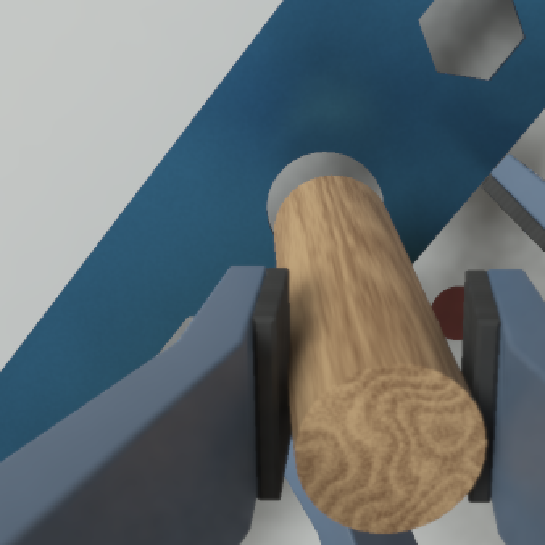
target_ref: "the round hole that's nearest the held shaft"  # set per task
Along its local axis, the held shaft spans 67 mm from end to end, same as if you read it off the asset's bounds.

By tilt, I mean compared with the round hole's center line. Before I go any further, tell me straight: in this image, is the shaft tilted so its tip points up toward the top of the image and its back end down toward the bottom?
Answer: Yes

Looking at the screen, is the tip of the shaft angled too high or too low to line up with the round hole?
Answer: Too high

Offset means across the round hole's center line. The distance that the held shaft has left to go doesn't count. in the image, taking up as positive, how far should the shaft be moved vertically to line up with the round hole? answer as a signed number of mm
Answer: -2.6 mm

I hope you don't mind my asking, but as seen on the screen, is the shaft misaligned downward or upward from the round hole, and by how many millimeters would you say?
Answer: Upward, 2.6 mm

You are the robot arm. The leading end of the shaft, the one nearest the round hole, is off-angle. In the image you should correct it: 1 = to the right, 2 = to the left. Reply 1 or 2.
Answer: 1

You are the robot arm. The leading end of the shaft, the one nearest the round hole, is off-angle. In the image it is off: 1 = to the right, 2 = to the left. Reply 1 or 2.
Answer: 2

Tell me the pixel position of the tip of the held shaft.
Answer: (332, 232)

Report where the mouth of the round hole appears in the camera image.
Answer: (325, 209)

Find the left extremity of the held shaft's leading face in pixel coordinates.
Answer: (273, 234)

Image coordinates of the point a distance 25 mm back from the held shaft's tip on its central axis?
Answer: (348, 290)

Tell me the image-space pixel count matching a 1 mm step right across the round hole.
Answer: 5.7

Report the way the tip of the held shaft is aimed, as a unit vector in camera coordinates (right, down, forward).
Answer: [-0.13, -0.35, 0.93]

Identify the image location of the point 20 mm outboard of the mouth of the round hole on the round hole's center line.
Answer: (326, 240)

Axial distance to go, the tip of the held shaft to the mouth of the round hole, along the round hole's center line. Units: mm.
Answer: Can't tell exactly from nearly end-on: about 16 to 36 mm. A side view would help.

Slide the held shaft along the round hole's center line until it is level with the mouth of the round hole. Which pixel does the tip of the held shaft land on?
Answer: (330, 195)

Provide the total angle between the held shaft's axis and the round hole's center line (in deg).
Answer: 4.4

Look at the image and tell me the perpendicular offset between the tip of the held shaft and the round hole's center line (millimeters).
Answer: 2.7
